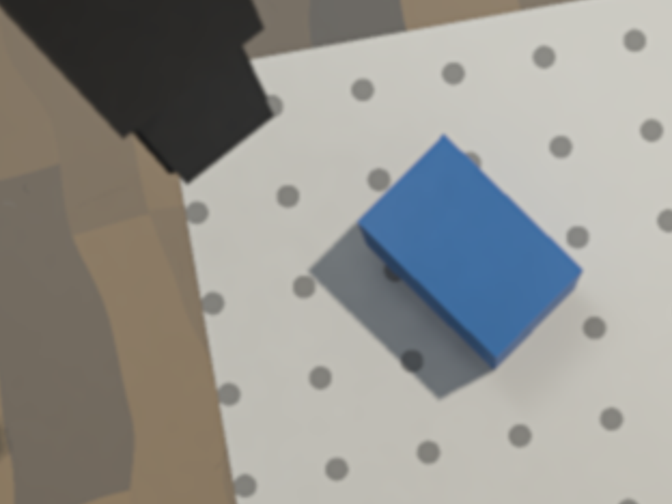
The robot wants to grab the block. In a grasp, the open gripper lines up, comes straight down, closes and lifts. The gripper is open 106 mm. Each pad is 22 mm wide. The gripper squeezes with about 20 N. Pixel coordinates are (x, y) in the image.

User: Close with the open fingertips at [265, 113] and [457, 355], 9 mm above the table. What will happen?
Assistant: A finger hits the block on the way in.
